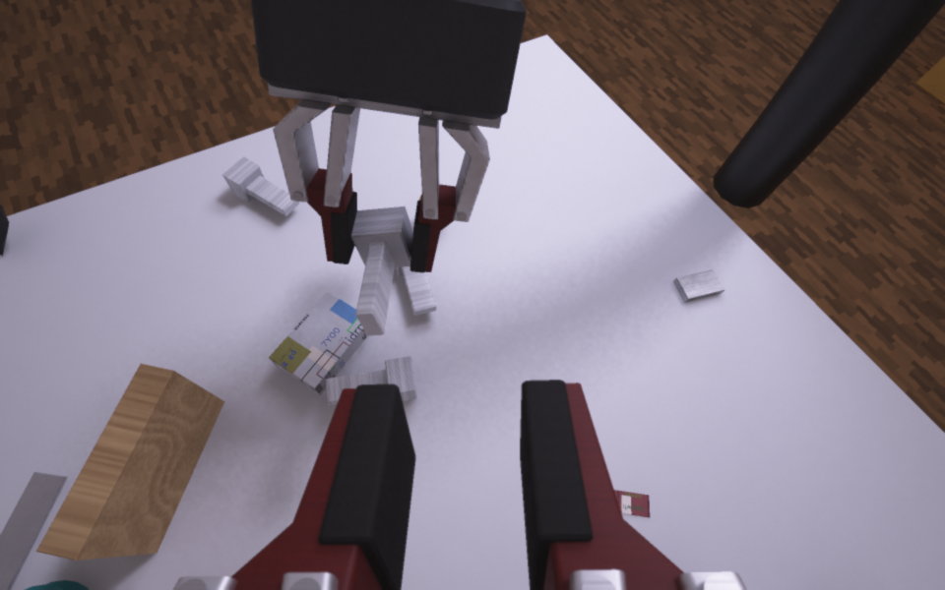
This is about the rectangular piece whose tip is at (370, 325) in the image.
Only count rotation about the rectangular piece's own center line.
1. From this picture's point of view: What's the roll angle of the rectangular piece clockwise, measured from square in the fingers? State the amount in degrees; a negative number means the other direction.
-16

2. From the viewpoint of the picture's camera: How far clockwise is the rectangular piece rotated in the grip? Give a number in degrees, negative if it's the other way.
-16
